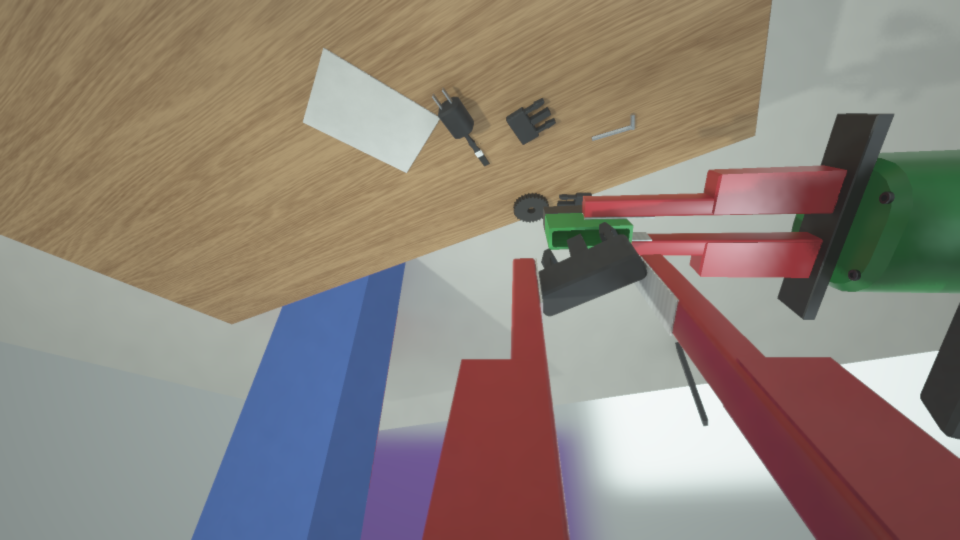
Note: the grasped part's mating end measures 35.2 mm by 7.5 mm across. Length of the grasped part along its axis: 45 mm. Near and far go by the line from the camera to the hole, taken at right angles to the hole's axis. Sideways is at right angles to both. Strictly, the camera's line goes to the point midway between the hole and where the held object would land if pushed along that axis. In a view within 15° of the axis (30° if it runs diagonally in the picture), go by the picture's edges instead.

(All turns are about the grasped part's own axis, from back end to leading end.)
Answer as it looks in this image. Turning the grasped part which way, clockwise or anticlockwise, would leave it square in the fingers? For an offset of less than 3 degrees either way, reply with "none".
clockwise
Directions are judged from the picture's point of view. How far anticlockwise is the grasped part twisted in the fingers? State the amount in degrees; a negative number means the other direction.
27
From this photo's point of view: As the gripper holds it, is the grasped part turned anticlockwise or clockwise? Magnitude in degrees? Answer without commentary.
anticlockwise, 27 degrees
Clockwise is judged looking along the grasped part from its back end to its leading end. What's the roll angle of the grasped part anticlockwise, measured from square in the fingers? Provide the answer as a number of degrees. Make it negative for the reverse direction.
27
